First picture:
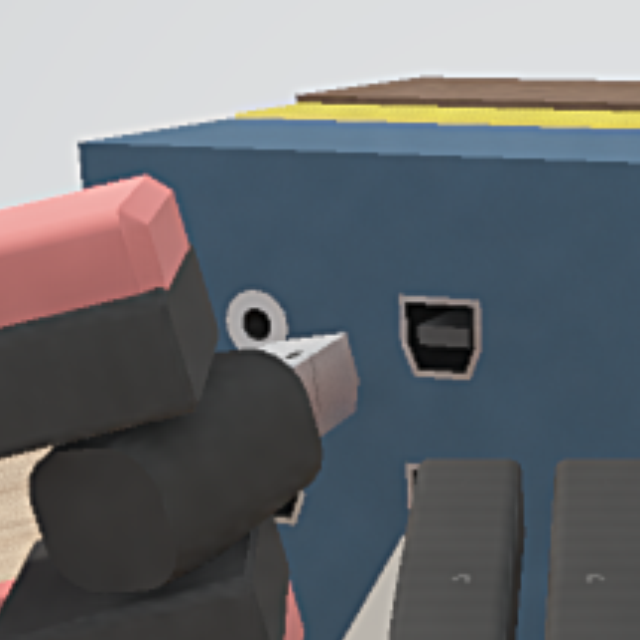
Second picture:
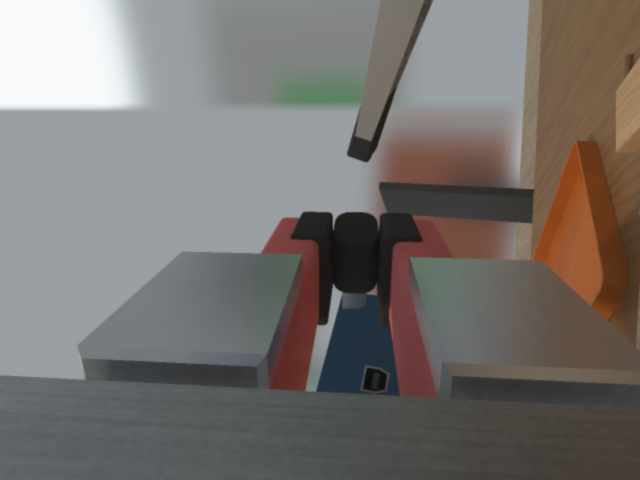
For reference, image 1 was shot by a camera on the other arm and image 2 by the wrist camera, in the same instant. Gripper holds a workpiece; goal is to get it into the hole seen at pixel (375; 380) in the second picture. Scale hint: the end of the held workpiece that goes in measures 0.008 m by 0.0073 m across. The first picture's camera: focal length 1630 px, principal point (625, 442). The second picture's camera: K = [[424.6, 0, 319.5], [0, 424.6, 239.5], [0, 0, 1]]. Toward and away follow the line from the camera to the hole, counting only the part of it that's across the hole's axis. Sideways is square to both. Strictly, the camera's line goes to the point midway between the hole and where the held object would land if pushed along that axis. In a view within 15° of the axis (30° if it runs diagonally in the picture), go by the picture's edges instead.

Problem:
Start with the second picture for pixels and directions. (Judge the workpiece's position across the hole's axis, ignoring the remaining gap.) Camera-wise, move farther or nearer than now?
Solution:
Nearer
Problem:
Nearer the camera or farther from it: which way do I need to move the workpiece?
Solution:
Nearer the camera.
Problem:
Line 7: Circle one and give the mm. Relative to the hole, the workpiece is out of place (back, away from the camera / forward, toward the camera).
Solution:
Back, away from the camera, 8.7 mm
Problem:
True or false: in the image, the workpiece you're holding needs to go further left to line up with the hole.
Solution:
False
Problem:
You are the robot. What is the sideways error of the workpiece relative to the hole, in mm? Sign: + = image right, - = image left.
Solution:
-3.3 mm
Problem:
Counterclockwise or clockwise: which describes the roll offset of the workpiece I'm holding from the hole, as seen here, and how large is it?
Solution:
Counterclockwise, 10.3°.
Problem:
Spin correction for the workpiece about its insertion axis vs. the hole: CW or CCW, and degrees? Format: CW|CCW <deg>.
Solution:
CW 10.3
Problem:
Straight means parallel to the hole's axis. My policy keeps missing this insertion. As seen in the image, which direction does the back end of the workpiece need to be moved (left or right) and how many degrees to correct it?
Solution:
Left, 5.6 degrees
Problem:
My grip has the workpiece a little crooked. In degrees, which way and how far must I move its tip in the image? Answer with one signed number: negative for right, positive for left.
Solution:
-5.6°
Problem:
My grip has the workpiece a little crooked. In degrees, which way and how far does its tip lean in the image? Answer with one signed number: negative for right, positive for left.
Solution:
5.6°
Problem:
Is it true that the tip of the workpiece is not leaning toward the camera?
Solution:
Yes
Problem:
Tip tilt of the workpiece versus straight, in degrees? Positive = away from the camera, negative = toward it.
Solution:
+2.0°
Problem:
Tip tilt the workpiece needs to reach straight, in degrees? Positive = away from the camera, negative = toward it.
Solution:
-2.0°
